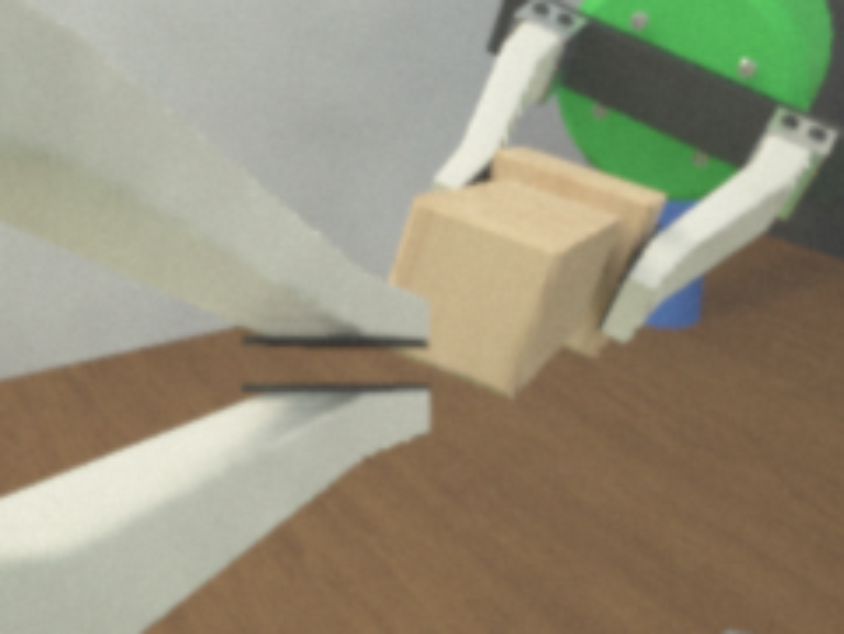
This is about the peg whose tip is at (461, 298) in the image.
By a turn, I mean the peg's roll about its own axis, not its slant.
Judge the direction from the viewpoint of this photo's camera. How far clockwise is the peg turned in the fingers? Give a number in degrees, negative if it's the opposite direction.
-7.0
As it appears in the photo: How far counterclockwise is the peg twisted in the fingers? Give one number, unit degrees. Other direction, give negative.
+7.0
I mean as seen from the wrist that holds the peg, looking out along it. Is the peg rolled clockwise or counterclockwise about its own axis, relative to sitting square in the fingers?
Clockwise
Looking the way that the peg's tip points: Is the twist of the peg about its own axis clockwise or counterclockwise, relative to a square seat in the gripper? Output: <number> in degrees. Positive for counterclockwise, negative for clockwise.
-7.0
